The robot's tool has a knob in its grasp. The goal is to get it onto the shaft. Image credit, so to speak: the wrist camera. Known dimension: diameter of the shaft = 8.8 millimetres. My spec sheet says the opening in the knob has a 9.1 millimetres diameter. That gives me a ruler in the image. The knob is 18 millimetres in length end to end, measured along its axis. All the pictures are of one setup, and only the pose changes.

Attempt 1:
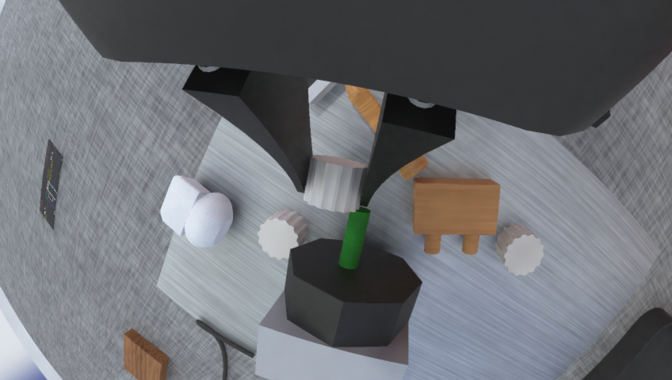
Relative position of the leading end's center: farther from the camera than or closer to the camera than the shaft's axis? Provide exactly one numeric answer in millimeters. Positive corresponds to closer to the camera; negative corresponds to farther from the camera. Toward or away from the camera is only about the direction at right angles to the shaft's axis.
-0.1
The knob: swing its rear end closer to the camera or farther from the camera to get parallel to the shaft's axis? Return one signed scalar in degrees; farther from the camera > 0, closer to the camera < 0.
0
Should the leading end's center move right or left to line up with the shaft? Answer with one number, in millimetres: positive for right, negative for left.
12.8
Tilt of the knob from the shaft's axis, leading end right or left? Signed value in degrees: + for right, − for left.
0
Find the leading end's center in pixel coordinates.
x=331, y=202
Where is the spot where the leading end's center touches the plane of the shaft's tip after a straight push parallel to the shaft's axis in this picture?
x=331, y=203
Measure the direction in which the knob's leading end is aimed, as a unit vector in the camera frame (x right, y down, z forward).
[-0.19, 0.96, 0.23]

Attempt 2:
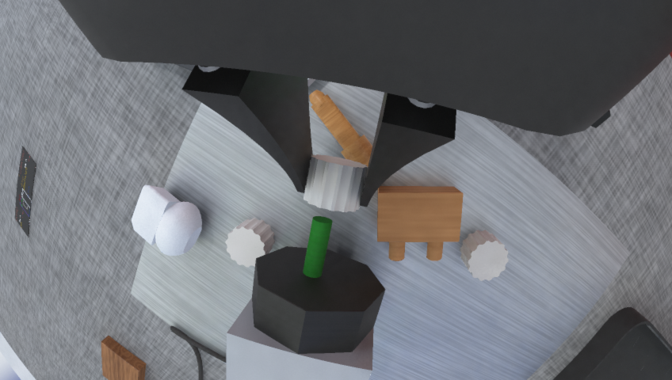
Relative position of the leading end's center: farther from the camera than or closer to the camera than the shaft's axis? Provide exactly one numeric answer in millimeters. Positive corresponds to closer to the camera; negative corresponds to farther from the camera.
0.9
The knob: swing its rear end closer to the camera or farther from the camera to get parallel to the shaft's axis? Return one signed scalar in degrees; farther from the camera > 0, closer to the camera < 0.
0
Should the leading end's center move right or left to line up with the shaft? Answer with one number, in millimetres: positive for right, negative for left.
-2.2
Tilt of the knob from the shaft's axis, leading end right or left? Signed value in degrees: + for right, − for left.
0
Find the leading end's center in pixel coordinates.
x=331, y=202
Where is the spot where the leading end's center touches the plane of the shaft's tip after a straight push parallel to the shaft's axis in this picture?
x=327, y=221
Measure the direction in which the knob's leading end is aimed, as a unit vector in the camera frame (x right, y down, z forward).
[-0.19, 0.96, 0.21]

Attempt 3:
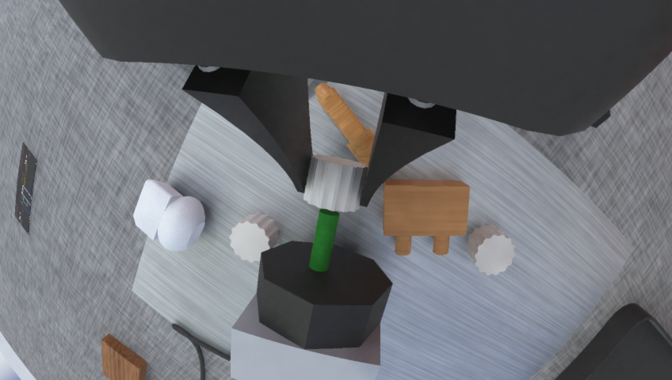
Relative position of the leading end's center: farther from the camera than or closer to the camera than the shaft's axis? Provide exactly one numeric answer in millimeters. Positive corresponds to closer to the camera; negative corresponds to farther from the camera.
0.0
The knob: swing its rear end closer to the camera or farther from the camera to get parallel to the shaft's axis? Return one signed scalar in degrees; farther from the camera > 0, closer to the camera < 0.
0
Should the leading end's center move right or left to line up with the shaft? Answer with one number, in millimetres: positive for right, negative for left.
0.1
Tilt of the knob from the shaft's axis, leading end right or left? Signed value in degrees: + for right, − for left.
0
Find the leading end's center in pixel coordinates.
x=331, y=202
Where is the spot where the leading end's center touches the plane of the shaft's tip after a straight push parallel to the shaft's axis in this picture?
x=329, y=212
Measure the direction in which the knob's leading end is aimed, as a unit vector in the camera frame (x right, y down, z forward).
[-0.19, 0.96, 0.21]
